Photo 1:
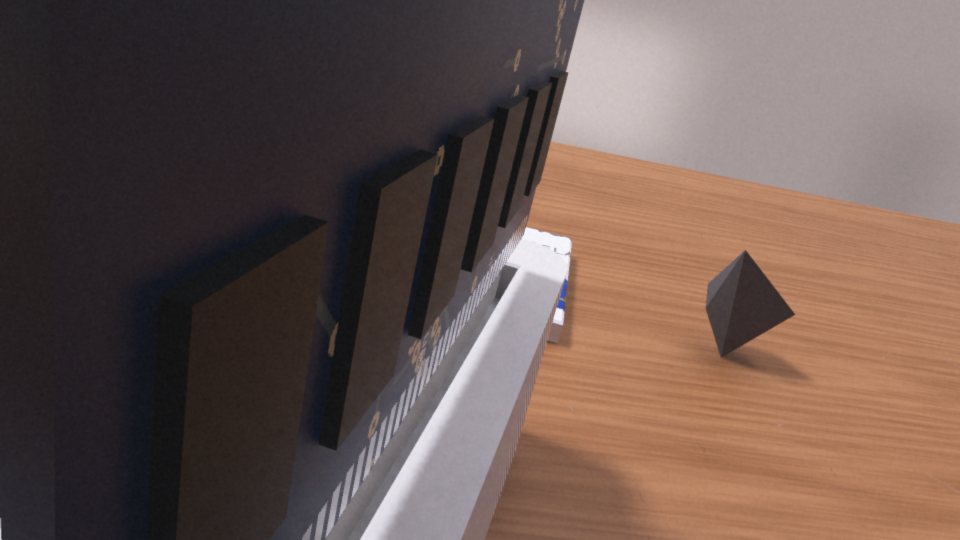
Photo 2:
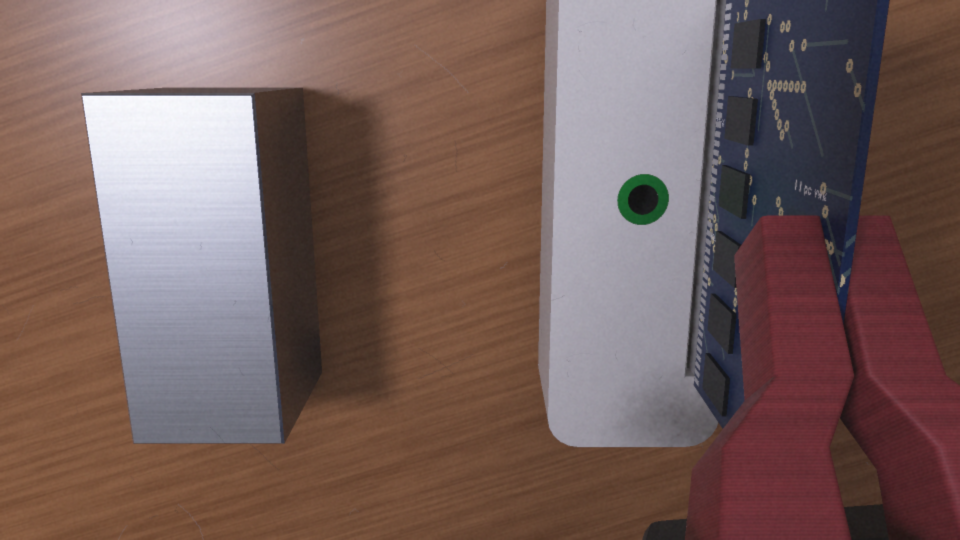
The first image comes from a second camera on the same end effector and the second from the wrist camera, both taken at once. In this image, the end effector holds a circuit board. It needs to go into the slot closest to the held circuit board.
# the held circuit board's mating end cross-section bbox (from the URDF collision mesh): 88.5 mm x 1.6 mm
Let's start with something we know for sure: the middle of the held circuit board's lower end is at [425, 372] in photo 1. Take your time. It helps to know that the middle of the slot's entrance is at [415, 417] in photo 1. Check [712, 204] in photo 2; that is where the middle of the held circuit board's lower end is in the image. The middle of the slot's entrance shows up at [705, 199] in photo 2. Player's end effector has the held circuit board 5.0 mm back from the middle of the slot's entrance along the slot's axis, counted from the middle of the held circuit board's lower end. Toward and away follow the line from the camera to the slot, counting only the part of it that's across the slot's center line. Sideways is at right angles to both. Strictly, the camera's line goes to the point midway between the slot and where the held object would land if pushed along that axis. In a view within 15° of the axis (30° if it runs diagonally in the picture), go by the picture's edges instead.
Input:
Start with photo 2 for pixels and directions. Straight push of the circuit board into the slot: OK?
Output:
Yes. It's lined up and straight, so push it straight in.
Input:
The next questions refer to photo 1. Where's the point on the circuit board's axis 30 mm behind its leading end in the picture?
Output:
[500, 29]
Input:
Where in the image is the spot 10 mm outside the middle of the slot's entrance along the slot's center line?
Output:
[436, 323]
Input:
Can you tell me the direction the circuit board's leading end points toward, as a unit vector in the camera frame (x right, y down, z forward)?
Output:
[-0.22, 0.90, 0.39]
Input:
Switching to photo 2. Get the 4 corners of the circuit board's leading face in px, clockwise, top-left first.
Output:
[725, 6], [733, 6], [700, 376], [694, 376]
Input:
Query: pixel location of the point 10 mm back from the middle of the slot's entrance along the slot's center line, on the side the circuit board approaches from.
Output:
[719, 207]
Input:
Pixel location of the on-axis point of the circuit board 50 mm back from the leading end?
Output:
[805, 259]
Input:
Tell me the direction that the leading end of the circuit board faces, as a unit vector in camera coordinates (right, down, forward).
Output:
[0.00, -0.27, 0.96]
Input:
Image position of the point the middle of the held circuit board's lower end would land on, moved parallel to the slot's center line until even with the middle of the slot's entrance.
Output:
[705, 200]
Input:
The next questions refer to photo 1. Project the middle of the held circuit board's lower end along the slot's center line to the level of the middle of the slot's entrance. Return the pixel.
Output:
[415, 418]
